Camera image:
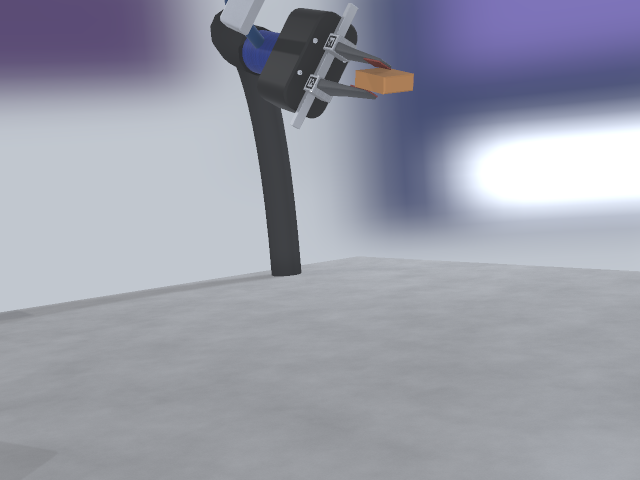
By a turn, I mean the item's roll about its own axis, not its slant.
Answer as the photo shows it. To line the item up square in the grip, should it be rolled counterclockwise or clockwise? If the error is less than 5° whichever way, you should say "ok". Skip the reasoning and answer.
Clockwise
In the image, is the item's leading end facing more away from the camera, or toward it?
Toward
